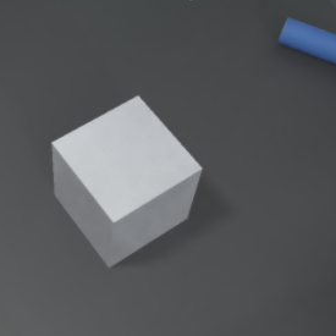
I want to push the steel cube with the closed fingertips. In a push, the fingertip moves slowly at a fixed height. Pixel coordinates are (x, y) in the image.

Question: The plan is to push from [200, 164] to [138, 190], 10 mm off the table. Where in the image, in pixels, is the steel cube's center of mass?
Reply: [123, 182]

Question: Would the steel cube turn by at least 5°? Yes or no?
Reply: No
